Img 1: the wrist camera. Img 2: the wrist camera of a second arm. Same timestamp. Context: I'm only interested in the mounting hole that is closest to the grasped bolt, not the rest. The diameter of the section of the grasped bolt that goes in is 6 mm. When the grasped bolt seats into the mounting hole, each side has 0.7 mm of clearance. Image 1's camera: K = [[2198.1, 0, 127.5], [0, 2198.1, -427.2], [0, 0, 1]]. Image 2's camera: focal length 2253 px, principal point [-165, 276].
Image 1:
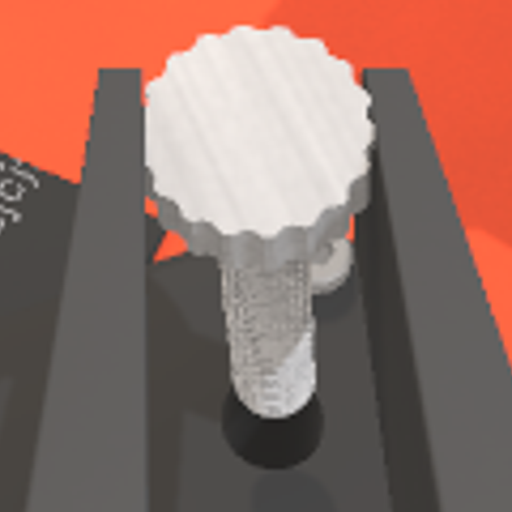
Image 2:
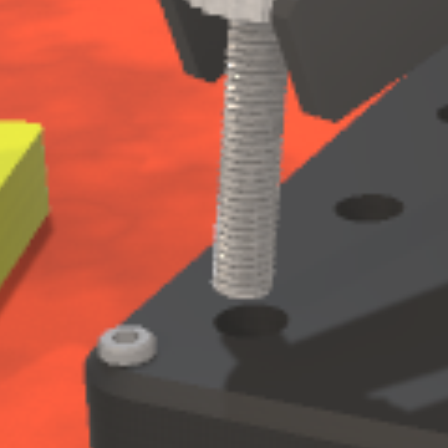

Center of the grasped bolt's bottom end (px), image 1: [274, 378]
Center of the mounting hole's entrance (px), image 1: [272, 420]
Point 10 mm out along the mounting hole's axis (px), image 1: [278, 347]
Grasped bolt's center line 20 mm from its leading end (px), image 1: [263, 241]
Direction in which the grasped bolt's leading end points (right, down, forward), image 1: [0.08, 0.70, 0.71]
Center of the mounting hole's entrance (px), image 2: [251, 320]
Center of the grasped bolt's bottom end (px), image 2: [242, 286]
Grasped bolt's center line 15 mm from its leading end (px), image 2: [251, 146]
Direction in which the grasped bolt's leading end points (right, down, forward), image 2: [0.02, 0.90, 0.44]
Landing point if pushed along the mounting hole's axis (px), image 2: [244, 324]
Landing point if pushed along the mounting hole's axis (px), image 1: [271, 407]
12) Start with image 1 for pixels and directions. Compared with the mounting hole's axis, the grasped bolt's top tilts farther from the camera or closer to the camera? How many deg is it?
4.5 degrees closer
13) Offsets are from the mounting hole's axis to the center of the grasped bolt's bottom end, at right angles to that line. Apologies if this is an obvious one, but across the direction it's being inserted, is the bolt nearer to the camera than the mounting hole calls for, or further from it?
further
